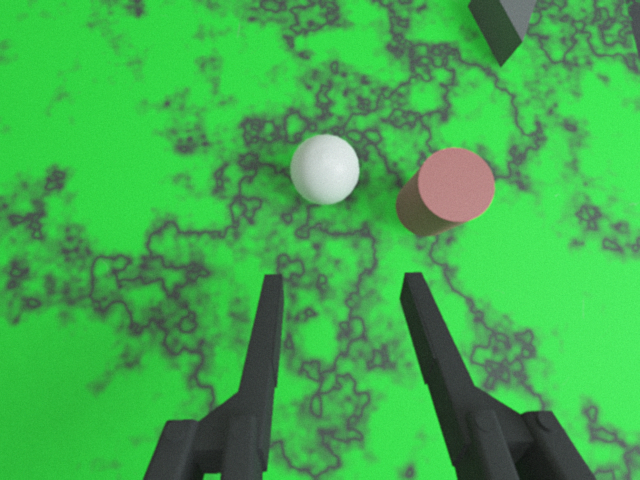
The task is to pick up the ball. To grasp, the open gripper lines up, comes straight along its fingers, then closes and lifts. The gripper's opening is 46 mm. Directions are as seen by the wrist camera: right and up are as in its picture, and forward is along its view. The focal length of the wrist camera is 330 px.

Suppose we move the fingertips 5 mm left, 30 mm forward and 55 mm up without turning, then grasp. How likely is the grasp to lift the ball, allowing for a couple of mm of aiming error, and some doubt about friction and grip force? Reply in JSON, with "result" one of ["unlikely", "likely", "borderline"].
{"result": "borderline"}
